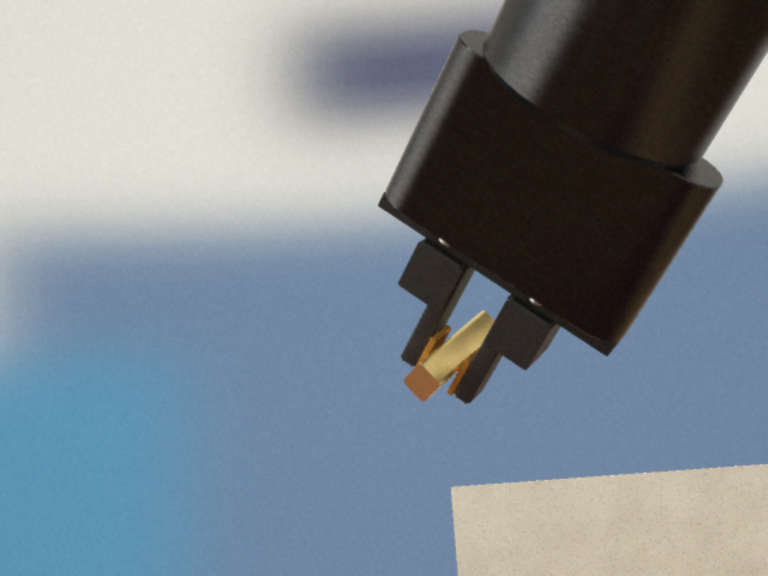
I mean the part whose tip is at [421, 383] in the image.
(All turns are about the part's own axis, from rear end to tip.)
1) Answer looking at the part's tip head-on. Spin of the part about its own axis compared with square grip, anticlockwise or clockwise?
Clockwise
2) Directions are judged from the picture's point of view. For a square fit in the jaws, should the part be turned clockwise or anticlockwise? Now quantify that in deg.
Anticlockwise, 14 deg
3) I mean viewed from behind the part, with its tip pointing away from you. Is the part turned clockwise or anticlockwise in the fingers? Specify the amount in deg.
Anticlockwise, 14 deg
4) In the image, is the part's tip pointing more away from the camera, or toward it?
Toward
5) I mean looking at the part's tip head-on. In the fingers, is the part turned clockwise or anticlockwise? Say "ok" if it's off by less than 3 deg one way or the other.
Clockwise
